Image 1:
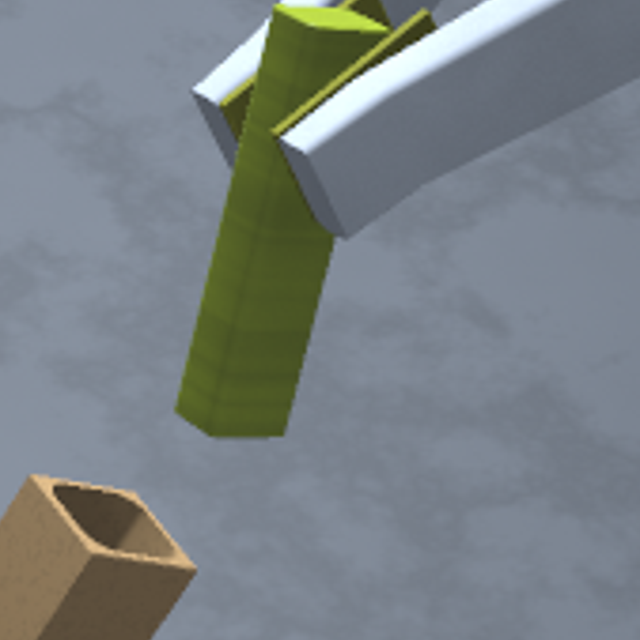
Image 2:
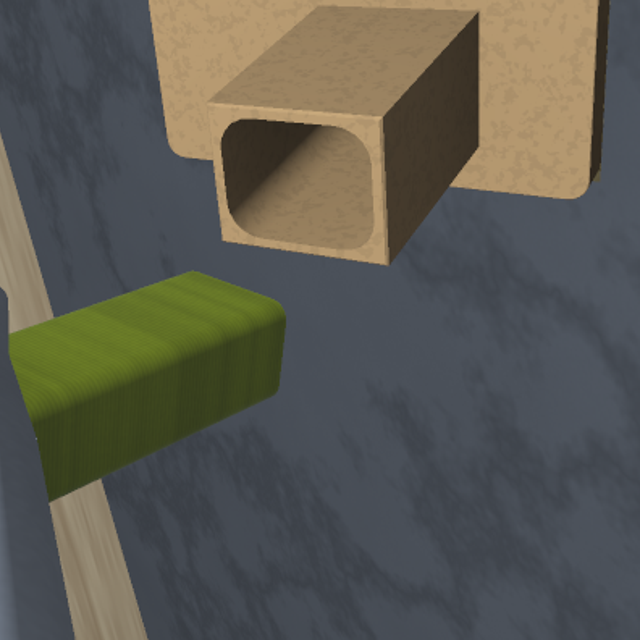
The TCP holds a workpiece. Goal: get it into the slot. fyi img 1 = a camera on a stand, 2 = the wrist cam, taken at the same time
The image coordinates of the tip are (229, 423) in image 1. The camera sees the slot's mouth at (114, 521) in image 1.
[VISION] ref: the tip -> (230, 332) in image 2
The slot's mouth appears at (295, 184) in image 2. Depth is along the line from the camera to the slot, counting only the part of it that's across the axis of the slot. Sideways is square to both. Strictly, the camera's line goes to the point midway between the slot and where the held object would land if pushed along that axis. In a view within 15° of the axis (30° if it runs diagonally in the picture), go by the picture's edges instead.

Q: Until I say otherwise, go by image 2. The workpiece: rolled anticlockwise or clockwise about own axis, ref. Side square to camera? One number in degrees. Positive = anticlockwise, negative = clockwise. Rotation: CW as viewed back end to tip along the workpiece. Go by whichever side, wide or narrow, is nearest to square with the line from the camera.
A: -35.4
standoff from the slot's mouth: 30.2 mm
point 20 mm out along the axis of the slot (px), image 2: (236, 247)
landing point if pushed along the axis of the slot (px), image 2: (319, 230)

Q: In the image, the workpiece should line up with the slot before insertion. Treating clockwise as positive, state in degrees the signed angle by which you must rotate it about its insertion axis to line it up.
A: -3.5°
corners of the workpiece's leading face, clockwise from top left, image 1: (168, 409), (246, 408), (290, 437), (211, 439)
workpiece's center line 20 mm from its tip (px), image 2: (131, 373)

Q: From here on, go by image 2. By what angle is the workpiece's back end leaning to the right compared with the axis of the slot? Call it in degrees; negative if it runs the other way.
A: -18.0

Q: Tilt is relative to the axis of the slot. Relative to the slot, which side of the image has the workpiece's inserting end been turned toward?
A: Right

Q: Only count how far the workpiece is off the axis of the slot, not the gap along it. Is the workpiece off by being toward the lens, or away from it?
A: Away from the lens, 3.5 mm.

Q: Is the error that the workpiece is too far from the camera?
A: Yes
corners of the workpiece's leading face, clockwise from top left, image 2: (184, 266), (289, 303), (278, 402), (177, 359)

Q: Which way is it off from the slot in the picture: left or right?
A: Right

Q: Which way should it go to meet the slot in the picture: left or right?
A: Left
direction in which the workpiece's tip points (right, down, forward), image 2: [0.71, -0.25, 0.65]

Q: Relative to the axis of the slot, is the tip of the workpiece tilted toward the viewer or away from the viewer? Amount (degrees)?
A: 3.7° away

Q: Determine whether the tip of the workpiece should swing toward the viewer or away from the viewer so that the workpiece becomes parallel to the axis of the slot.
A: toward
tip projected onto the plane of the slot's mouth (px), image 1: (146, 547)
